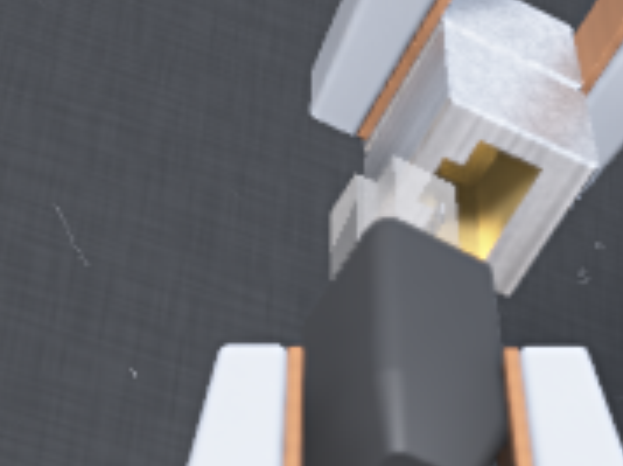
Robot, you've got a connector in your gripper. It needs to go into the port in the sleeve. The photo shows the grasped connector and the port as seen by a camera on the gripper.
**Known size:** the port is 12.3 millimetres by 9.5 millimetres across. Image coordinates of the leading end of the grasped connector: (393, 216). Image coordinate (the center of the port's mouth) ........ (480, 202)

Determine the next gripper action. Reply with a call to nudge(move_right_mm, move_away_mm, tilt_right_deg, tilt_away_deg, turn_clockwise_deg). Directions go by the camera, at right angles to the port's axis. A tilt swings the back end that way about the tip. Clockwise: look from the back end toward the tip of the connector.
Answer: nudge(8.7, 5.6, 0, 0, -2)

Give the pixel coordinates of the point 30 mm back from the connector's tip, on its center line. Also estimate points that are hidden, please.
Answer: (400, 397)

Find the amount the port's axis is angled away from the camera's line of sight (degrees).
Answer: 30°

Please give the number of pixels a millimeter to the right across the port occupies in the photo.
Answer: 9.9

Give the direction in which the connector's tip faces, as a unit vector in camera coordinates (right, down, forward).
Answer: [0.02, -0.60, 0.80]

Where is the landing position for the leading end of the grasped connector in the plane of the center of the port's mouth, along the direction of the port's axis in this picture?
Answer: (391, 160)

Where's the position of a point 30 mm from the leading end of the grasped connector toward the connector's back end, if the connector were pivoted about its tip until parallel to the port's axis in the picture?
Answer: (400, 397)

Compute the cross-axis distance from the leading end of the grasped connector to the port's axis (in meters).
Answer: 0.0103 m
